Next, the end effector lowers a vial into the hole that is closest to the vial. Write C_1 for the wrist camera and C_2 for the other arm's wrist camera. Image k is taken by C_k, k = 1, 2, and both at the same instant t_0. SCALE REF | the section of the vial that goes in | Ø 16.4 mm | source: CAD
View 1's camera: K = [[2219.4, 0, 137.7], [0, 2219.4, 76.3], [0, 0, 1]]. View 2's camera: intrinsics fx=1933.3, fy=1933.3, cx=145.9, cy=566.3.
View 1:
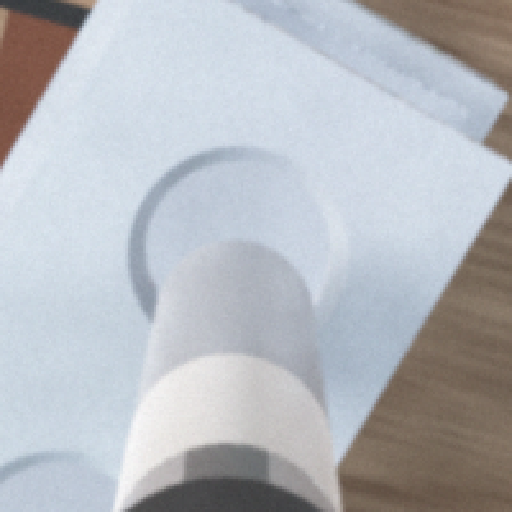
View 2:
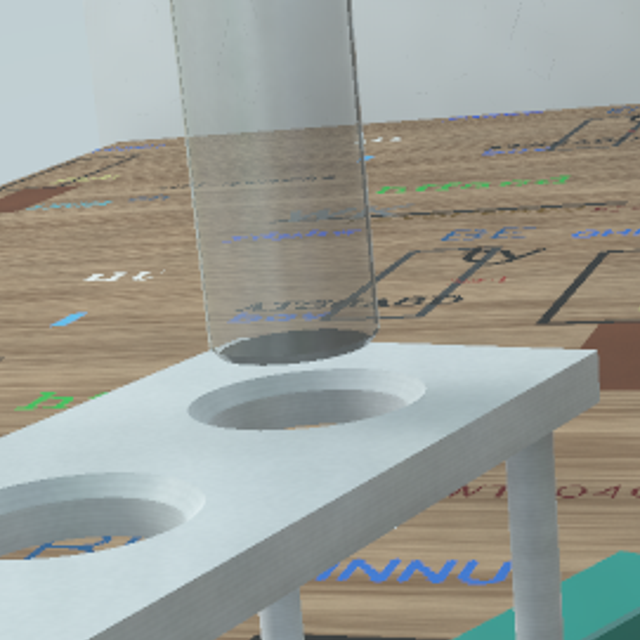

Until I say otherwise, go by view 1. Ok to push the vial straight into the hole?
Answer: Not yet. Shift the vial 5.1 mm up in the image. Then guide it straight in.
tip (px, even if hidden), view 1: [234, 315]
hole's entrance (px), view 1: [238, 255]
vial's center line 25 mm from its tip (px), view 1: [233, 371]
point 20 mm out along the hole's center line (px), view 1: [238, 293]
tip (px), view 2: [294, 346]
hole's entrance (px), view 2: [306, 397]
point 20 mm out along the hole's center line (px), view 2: [287, 196]
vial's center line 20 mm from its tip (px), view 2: [273, 135]
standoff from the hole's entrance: 6.4 mm
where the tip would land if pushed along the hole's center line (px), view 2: [300, 411]
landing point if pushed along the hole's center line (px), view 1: [234, 302]
